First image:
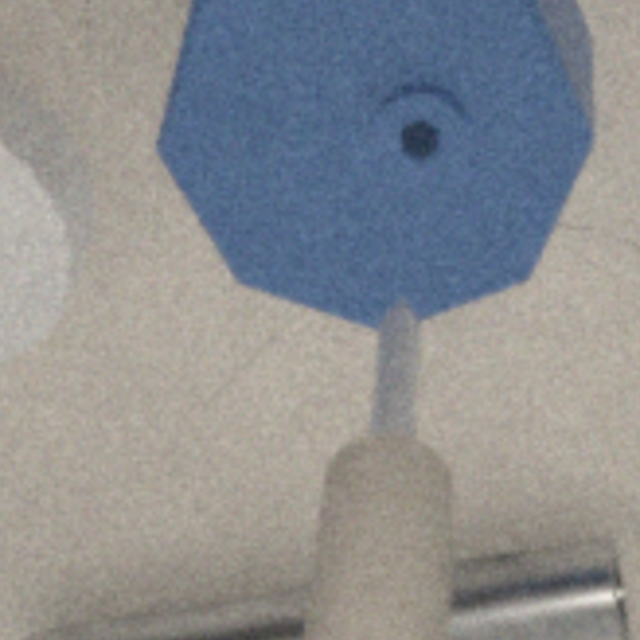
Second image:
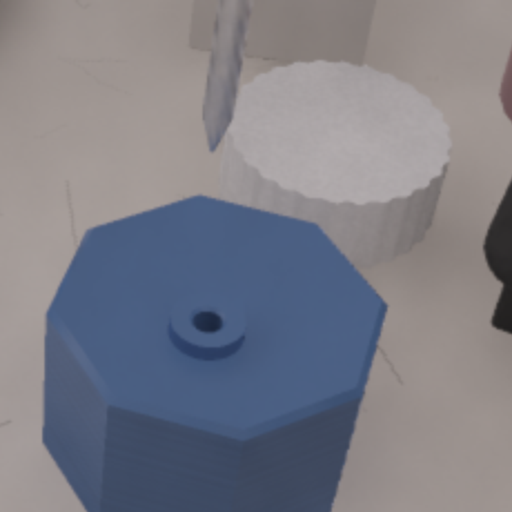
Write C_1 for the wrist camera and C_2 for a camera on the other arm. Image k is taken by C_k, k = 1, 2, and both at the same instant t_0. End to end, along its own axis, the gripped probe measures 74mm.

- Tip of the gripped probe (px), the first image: (402, 299)
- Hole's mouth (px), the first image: (420, 141)
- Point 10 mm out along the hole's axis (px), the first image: (412, 193)
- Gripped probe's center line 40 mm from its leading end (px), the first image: (379, 613)
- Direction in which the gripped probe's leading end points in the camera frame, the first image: [0.04, -0.65, 0.76]
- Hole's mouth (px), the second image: (208, 319)
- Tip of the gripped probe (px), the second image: (212, 151)
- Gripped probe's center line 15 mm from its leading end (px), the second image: (230, 34)
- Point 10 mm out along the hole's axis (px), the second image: (217, 255)
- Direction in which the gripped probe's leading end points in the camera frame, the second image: [-0.07, 0.55, 0.83]
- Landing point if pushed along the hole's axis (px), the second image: (191, 309)
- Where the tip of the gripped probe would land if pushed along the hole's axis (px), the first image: (421, 166)
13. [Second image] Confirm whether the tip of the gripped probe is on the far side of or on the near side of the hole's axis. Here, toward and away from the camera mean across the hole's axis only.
Far side
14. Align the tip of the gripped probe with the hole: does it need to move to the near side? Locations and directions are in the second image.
Yes
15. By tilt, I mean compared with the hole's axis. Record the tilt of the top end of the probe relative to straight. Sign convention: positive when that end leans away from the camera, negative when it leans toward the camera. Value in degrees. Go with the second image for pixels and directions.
-4°
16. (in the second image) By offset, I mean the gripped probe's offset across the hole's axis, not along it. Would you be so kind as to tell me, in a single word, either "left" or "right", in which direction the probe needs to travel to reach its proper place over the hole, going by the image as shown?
right
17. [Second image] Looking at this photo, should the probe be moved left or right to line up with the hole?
It should be moved right.
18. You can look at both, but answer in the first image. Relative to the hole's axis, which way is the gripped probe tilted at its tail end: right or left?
Right
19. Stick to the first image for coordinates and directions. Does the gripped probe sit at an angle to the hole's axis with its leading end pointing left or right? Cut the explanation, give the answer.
Left
